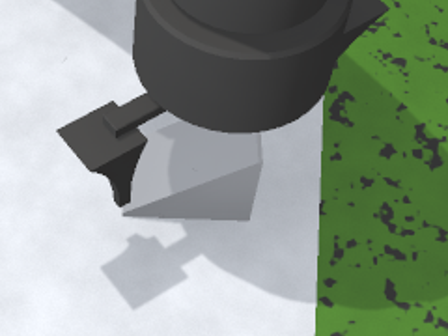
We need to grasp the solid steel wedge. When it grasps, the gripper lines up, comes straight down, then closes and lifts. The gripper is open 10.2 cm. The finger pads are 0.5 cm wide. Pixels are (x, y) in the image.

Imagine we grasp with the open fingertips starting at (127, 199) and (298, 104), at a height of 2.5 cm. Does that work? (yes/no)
no
